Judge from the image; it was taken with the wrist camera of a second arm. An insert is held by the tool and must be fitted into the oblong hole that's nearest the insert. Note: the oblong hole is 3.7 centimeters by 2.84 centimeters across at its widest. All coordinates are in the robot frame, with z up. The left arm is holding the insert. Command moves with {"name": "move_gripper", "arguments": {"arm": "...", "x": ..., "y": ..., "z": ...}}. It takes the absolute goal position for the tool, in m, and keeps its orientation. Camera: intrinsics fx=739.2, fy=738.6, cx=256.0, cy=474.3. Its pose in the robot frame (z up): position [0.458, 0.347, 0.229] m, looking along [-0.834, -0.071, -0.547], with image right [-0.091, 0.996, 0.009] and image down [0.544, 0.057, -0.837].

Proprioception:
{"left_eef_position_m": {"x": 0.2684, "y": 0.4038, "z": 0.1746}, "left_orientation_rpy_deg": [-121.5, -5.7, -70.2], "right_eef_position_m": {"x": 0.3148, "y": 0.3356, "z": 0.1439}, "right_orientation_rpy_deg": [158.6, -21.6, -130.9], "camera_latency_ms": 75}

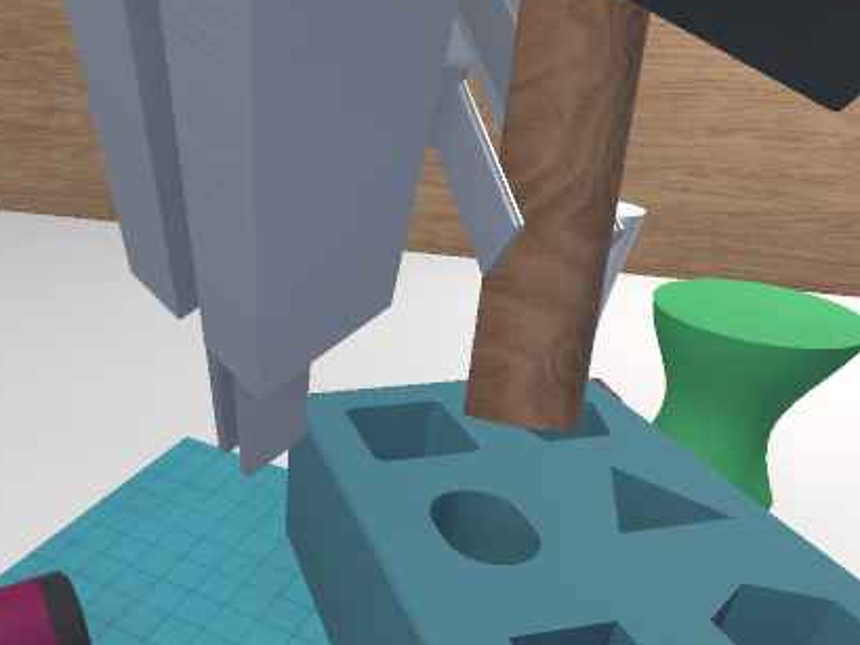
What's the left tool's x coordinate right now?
0.2684 m
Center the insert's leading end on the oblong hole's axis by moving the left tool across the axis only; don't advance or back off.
{"name": "move_gripper", "arguments": {"arm": "left", "x": 0.2631, "y": 0.4022, "z": 0.1746}}
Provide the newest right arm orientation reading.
[158.6, -21.6, -130.9]
